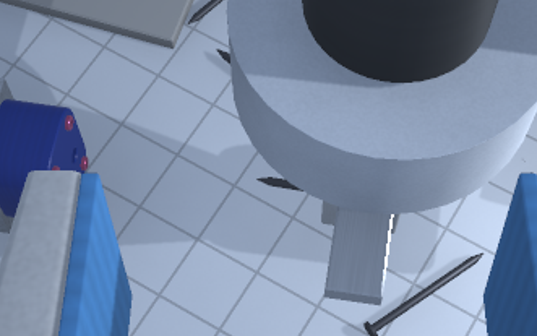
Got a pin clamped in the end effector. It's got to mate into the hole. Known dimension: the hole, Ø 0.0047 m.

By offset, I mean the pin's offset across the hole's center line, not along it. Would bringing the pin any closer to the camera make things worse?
Yes
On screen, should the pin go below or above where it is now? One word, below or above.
below
